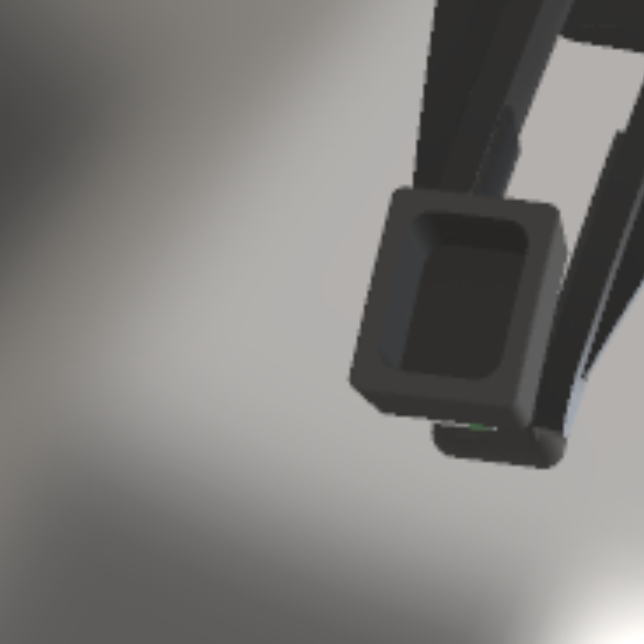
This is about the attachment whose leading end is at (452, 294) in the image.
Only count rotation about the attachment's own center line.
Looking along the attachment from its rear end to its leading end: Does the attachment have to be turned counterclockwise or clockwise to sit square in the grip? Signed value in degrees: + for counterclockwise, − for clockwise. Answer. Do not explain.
4.9
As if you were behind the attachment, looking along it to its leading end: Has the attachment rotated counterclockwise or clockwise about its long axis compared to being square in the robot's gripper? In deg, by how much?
clockwise, 4.9°
